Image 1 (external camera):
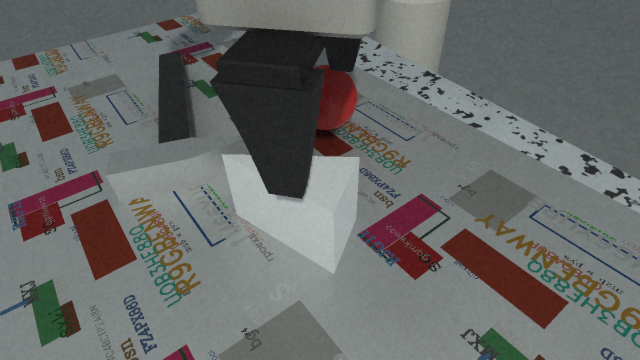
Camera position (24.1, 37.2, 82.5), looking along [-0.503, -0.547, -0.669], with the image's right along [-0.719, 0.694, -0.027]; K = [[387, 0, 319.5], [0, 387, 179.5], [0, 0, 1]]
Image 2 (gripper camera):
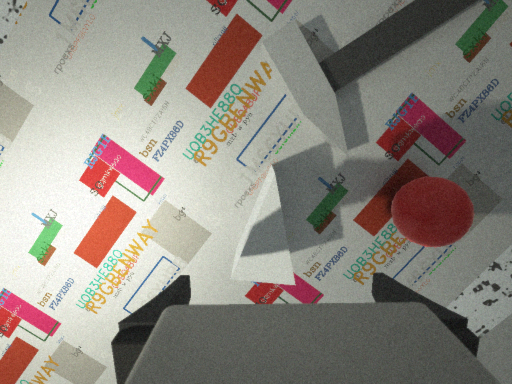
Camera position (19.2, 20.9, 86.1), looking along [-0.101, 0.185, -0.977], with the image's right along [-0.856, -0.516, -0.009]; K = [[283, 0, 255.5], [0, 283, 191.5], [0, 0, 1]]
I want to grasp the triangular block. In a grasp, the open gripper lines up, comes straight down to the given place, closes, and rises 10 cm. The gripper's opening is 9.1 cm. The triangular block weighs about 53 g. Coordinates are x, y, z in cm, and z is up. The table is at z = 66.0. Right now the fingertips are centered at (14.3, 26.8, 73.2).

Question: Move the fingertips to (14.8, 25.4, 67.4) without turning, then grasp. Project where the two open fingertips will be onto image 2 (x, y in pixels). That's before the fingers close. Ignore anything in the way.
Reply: (213, 220) and (344, 219)

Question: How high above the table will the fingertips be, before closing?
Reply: 1.4 cm

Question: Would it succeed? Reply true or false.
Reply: true
